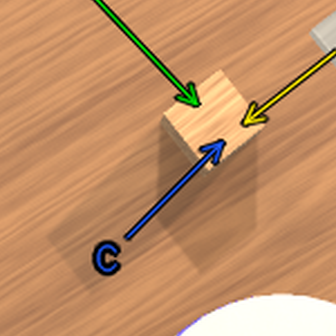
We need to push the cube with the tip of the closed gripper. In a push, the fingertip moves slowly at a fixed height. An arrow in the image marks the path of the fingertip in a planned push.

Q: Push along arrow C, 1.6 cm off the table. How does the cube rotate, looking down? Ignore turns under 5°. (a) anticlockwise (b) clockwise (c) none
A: a
